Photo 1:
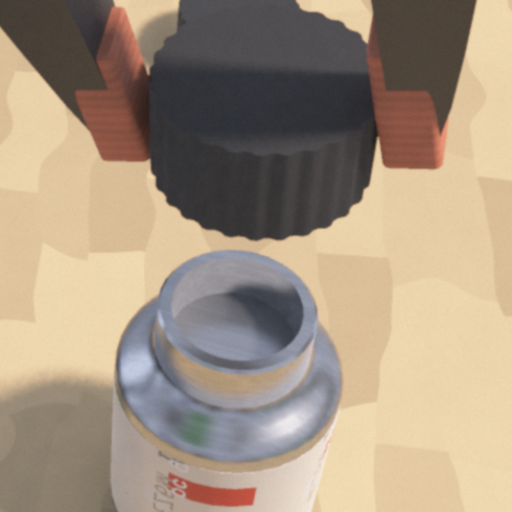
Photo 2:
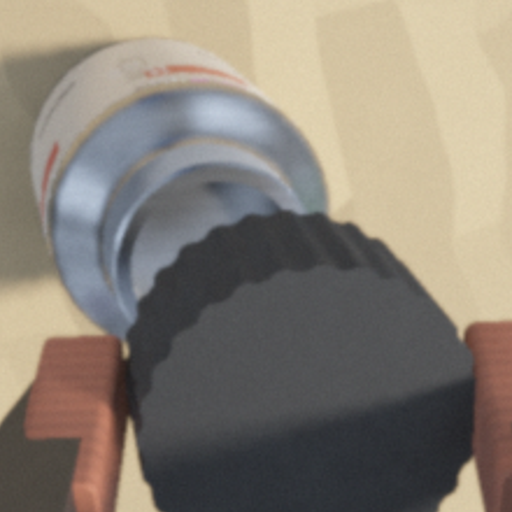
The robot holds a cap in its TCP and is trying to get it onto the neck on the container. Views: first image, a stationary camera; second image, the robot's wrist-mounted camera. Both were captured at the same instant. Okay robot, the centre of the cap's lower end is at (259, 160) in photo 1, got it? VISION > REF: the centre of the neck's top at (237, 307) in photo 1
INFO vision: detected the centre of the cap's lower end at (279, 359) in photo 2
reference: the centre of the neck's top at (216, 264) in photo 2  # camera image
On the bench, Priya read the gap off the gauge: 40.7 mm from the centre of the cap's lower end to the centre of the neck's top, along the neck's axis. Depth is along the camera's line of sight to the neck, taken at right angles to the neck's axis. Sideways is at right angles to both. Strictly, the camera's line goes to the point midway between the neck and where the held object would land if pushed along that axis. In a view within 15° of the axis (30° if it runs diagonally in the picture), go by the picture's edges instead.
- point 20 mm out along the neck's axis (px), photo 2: (244, 310)
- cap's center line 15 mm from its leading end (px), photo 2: (304, 412)
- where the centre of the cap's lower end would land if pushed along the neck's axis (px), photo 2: (215, 255)
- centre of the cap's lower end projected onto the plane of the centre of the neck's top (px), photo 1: (238, 302)
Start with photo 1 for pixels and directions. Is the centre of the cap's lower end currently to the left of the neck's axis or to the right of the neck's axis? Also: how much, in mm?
0 mm
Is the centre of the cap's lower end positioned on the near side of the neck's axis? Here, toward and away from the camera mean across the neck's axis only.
no
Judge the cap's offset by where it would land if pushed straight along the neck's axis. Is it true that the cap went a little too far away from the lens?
Yes
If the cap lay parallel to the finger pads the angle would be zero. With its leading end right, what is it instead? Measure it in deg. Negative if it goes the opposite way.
-11
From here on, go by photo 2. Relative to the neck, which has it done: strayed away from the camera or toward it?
toward
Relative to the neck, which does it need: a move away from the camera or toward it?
away
